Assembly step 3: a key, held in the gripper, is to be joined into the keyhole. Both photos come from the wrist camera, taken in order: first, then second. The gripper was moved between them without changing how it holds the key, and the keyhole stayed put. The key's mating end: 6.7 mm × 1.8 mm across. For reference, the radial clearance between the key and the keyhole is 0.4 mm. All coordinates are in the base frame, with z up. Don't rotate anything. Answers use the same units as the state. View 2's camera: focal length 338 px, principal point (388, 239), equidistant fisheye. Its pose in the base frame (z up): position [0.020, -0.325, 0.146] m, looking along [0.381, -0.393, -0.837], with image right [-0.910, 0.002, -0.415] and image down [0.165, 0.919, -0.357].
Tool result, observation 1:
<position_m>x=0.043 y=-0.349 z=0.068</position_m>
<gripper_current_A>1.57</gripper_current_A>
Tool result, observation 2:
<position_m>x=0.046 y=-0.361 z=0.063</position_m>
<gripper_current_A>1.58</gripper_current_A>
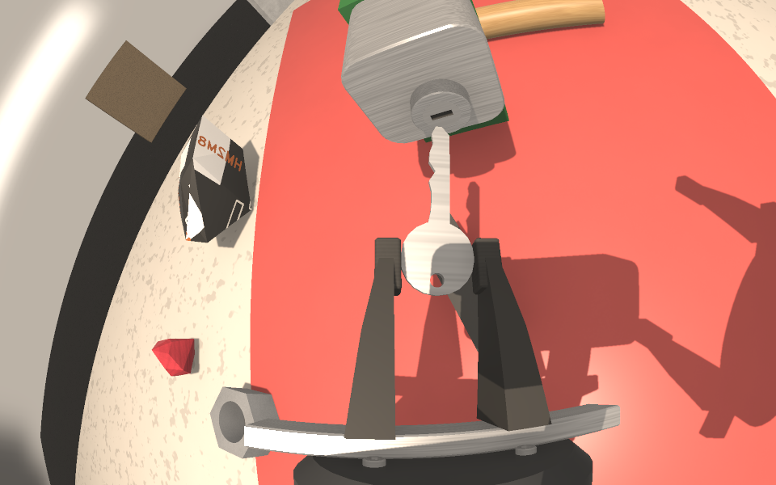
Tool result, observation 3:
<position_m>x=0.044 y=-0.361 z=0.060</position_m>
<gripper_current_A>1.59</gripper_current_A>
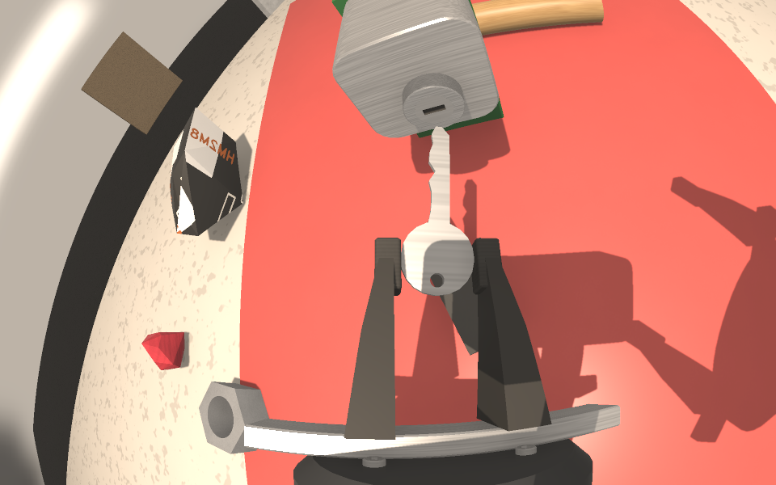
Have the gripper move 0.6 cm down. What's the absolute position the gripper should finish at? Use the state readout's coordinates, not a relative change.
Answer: x=0.044 y=-0.361 z=0.054
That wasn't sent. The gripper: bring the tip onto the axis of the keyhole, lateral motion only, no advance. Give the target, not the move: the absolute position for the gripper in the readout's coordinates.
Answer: x=0.044 y=-0.361 z=0.063
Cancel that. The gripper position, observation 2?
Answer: x=0.046 y=-0.361 z=0.063
